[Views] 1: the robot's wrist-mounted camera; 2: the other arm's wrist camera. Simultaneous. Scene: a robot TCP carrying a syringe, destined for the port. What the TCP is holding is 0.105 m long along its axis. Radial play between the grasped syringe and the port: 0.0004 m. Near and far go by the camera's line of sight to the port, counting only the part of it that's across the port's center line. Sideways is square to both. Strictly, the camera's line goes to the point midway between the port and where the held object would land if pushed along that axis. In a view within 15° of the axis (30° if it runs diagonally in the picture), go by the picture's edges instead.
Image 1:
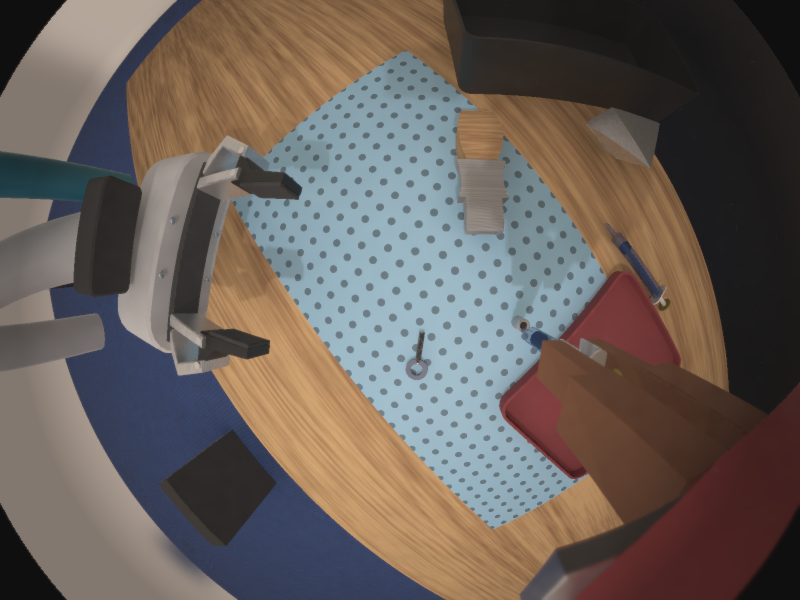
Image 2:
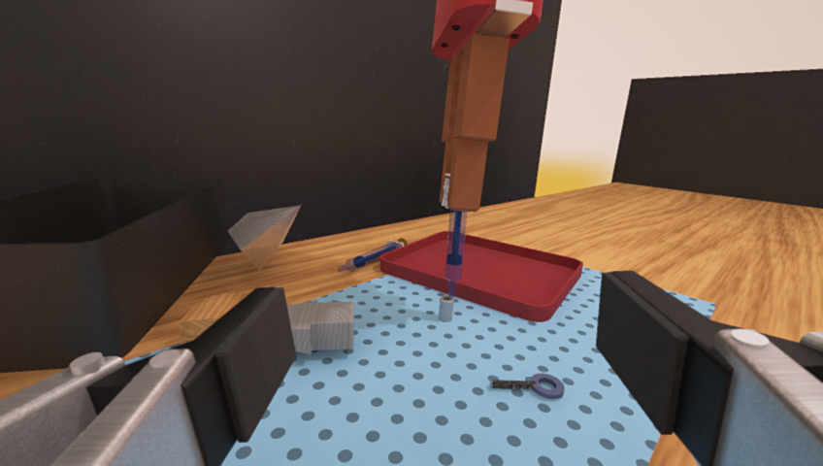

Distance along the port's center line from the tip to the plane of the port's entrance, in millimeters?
1.6 mm
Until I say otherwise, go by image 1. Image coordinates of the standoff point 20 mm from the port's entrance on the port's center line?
(532, 331)
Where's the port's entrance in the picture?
(523, 325)
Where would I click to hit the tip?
(523, 330)
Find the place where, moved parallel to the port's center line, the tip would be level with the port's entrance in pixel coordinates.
(522, 329)
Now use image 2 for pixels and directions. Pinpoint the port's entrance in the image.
(446, 298)
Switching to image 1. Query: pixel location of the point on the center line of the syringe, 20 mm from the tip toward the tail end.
(534, 336)
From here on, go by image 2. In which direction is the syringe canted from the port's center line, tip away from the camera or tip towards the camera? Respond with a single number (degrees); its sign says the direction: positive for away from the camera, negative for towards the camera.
-5
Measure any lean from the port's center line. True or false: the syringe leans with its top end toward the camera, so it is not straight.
False
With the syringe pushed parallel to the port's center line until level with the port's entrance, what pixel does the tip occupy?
(451, 298)
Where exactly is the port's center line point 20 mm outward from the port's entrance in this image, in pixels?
(448, 273)
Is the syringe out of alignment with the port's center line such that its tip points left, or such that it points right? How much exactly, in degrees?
0°
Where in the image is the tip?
(451, 296)
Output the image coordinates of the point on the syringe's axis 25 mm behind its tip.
(454, 264)
